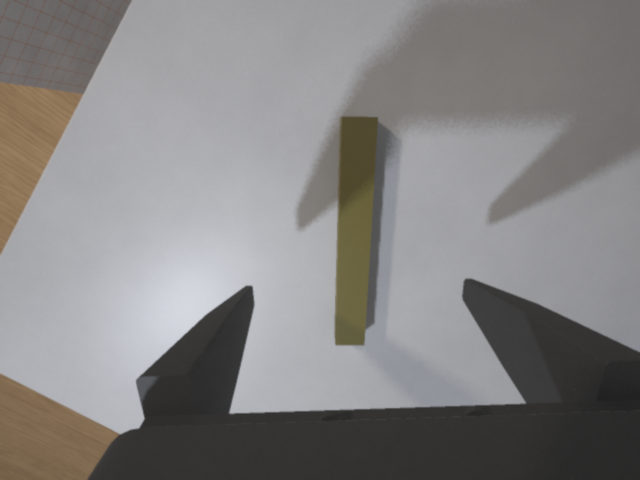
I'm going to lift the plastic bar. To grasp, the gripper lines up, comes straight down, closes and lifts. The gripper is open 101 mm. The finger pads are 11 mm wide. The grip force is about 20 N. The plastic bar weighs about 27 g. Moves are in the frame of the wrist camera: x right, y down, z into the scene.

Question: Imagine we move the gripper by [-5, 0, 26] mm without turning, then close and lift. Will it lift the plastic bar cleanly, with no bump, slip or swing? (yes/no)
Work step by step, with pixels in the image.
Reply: Open fingertips: [253, 287] and [433, 281]
Their height above the table: 16 mm
Way in: clear.
Between the pads: nothing. They close 3 mm short of it.
Answer: no

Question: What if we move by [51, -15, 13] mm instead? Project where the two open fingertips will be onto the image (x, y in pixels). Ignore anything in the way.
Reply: [356, 261] and [550, 255]

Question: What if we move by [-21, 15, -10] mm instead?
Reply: [203, 332] and [426, 325]

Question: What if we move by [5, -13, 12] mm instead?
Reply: [268, 266] and [463, 260]

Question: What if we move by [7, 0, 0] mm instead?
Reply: [268, 295] and [477, 288]
